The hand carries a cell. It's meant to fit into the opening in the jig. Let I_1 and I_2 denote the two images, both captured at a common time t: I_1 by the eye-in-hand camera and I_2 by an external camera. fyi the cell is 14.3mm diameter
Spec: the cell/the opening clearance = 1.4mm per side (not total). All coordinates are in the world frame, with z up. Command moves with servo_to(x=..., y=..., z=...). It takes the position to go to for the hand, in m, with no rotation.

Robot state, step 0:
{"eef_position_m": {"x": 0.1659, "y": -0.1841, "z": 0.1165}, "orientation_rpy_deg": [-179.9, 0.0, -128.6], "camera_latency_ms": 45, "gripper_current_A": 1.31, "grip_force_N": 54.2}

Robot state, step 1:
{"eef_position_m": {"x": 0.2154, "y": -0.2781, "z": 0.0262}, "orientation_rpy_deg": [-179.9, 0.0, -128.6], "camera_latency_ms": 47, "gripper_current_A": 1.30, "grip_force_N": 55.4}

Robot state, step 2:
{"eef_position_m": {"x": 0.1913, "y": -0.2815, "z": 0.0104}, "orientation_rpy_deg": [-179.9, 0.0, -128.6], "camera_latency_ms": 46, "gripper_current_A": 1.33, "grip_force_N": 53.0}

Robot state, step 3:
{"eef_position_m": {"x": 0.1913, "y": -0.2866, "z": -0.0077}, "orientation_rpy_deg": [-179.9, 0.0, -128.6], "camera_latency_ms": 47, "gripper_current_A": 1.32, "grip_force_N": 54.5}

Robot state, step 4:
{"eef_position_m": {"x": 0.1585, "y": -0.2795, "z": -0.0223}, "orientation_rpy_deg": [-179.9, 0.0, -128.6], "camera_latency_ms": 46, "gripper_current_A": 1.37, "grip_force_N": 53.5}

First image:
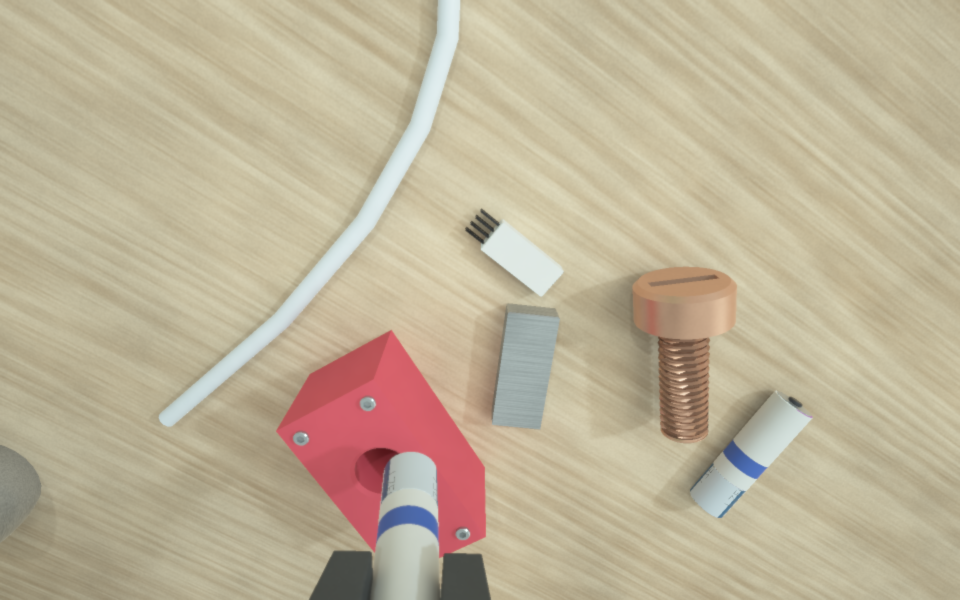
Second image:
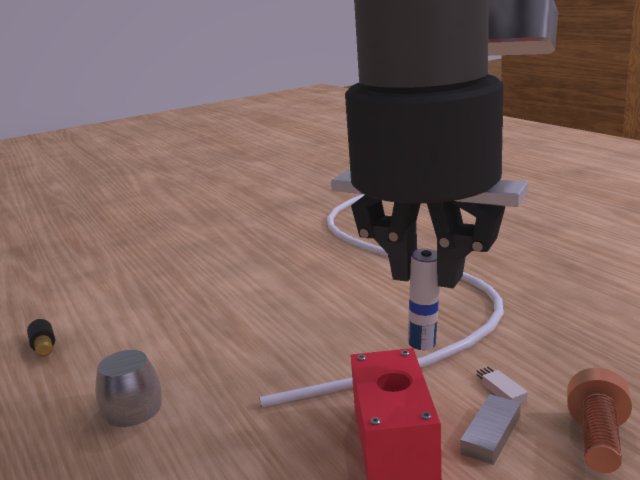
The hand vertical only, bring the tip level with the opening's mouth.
servo_to(x=0.1585, y=-0.2795, z=-0.0391)

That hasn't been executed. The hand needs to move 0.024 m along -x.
servo_to(x=0.1345, y=-0.2795, z=-0.0223)
